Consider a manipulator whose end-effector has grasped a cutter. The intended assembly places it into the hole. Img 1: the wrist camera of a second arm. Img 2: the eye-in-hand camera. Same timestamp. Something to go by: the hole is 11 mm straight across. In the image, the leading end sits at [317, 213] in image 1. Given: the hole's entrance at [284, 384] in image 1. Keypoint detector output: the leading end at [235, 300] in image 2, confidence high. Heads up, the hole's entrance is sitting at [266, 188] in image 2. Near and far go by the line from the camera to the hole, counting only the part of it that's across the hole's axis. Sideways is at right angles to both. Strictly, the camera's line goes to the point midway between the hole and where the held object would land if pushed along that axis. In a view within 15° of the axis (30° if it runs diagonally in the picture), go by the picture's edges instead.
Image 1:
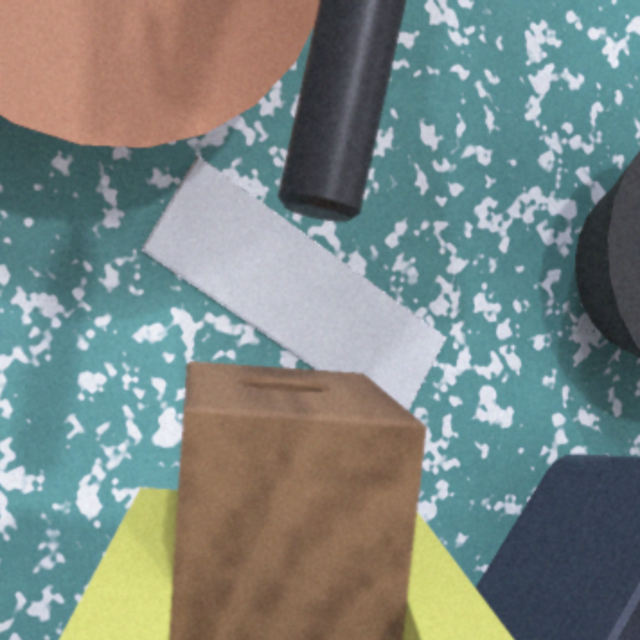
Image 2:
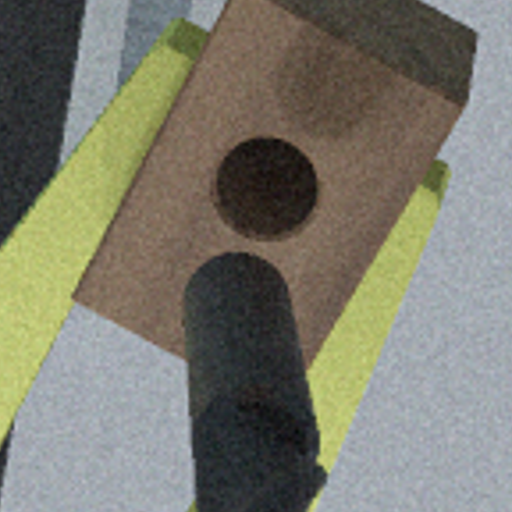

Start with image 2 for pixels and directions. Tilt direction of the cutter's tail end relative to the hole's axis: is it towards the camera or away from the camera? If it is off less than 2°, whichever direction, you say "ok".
towards
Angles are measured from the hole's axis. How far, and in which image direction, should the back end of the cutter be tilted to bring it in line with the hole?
9° to the left
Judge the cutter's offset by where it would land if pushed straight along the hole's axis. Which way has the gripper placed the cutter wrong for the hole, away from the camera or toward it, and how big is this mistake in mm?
Away from the camera, 4 mm.
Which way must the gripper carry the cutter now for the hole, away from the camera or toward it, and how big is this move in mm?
Toward the camera, 4 mm.
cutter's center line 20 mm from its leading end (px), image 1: [351, 52]
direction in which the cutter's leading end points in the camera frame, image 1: [-0.21, 0.98, 0.05]
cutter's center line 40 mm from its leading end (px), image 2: [257, 460]
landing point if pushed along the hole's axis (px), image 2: [265, 225]
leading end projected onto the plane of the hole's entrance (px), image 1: [301, 389]
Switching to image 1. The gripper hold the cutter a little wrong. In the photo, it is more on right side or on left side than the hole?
Right side
